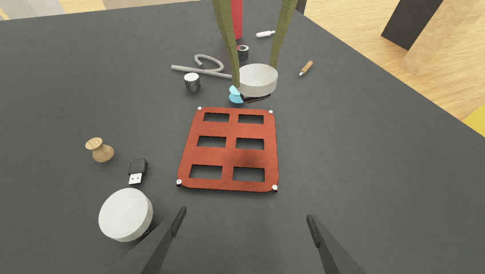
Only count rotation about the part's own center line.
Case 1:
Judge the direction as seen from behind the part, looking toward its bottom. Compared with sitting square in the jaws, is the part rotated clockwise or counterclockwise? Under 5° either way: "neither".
Clockwise
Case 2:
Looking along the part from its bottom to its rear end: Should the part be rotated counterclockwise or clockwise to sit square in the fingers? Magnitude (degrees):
Clockwise, 14°
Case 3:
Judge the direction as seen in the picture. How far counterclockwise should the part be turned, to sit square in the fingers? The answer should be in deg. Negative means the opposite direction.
14
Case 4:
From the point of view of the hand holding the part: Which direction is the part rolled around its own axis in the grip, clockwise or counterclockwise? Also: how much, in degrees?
Clockwise, 14°
